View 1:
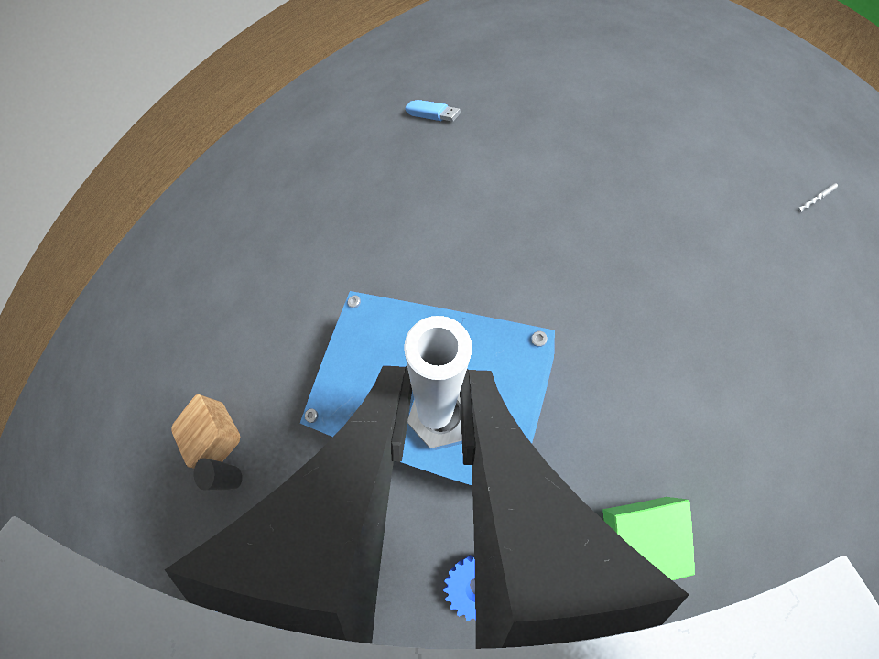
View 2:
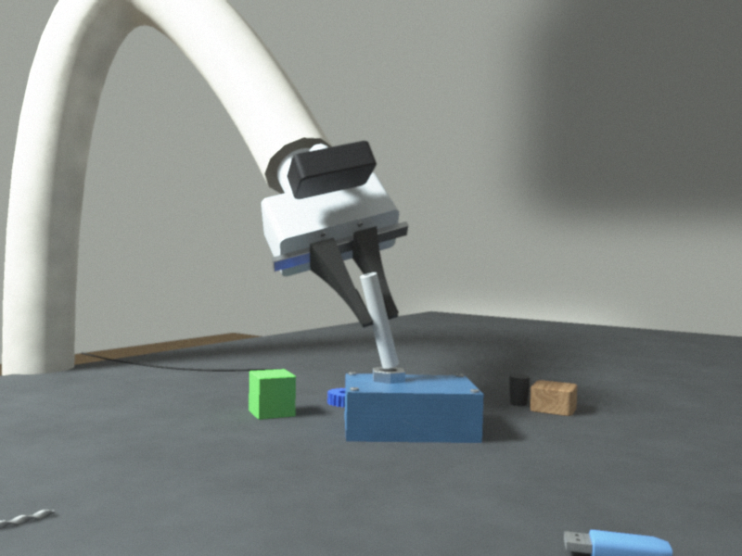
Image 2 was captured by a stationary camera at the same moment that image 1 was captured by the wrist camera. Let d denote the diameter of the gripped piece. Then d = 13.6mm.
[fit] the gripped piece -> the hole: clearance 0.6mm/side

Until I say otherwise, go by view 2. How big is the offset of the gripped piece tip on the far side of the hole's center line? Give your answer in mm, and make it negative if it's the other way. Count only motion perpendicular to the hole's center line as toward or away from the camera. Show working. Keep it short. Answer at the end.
View 2: tip at (390, 365), hole at (389, 369)
View 1: tip at (434, 411), hole at (440, 412)
Let g be the gap along the axis, d the offset away from view 2's camera, and s the offset to the right in view 2
s ≈ 1.3 mm
In view 2 it looks 3.5 mm out along the axis: 0.98 g + 0.18 d = 3.5
In view 1 it looks 0.8 mm across the axis (down is positive): 0.98 d + 0.19 s = 0.8
Solving: g = 3.5 mm, d = 0.6 mm
Final answer: +0.6
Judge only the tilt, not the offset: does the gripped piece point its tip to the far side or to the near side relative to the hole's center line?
far side
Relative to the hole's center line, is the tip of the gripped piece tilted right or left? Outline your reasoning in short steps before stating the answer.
Tip at (390, 365)
50 mm back along its center line: (376, 306)
If it were straight, that would be at (392, 304)
The difference has a component of 16.0 px left
At about 1.24 px/mm, that's 16.0 / 1.24 = 12.9 mm
Its back end leans asin(12.9 / 50) = 15° that way, so its tip points right
Final answer: right
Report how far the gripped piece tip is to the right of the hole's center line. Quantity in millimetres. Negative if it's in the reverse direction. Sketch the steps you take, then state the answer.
Tip at (390, 365), hole at (389, 369)
Gap along the axis ≈ 3.5 mm
Pushed straight in, it lands at (390, 369)
Its miss has a component of 1.6 px right
Scale that way ≈ 1.23 px/mm
Offset = 1.6 / 1.23 = 1.3 mm
Final answer: +1.3
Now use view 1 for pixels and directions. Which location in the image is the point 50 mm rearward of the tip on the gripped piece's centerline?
(436, 379)
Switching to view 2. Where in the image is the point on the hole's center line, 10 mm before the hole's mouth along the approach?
(389, 357)
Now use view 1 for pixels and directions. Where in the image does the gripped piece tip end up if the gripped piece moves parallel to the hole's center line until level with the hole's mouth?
(437, 413)
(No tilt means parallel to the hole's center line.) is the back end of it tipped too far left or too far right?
right
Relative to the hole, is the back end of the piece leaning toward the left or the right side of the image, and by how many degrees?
Toward the right side, 16 degrees
